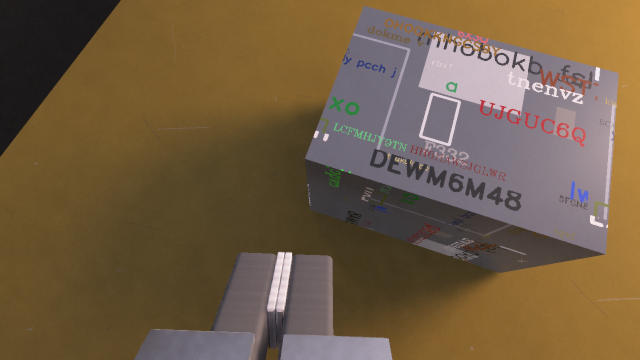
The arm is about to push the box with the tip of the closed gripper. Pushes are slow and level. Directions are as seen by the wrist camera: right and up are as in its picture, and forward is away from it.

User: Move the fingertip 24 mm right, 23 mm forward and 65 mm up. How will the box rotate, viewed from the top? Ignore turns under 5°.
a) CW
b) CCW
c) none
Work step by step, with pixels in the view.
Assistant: The push goes from (285, 270) to (360, 69).
In the view, it goes mostly up.
The center of mass is at (438, 152). Projected to the push's height, it's at (463, 120).
The push's line passes left of the center of mass.
Pushing up, left of the center of mass, turns it clockwise.
Answer: a

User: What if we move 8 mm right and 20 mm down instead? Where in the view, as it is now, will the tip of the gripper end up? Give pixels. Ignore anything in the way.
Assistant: (312, 339)

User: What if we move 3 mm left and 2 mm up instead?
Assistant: (276, 264)
